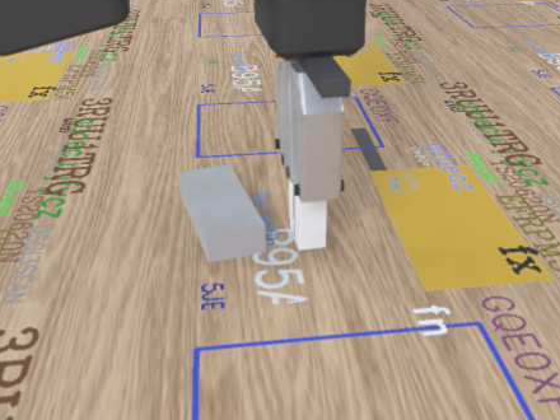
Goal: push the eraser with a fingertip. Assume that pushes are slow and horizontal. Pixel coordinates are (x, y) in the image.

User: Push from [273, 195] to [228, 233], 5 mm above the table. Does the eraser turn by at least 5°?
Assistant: Yes.
